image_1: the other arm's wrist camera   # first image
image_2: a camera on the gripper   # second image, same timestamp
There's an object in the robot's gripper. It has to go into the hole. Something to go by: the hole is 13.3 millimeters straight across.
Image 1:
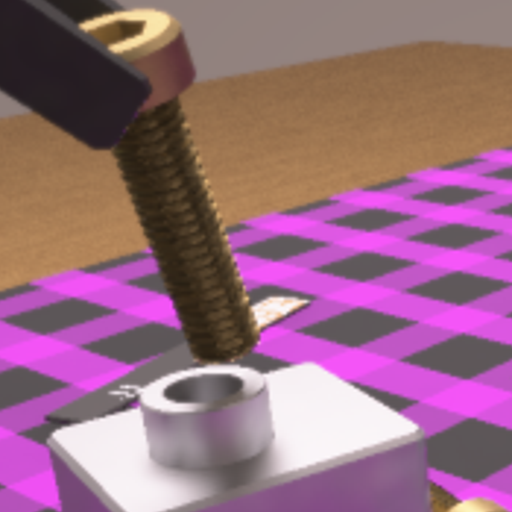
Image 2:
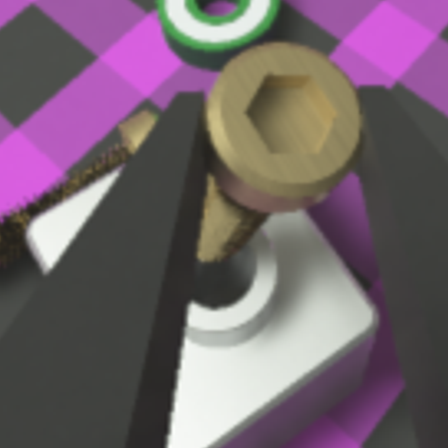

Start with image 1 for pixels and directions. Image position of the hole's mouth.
(203, 387)

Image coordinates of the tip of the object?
(226, 344)

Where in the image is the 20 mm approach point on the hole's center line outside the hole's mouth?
(184, 271)

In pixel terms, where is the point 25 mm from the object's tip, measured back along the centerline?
(177, 210)

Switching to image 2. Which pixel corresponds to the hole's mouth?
(216, 269)

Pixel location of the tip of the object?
(213, 225)

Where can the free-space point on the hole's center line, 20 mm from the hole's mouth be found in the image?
(206, 226)

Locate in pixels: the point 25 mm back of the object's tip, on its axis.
(243, 183)

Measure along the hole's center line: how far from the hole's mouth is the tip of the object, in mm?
7.2 mm

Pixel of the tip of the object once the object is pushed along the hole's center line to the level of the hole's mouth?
(216, 241)

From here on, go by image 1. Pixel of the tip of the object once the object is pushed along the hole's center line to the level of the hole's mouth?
(233, 385)

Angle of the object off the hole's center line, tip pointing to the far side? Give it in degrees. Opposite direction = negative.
+12

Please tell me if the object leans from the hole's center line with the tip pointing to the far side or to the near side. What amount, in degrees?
12 deg to the far side

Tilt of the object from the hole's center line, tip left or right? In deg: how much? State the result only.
10 deg right

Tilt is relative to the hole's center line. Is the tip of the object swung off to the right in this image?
Yes.
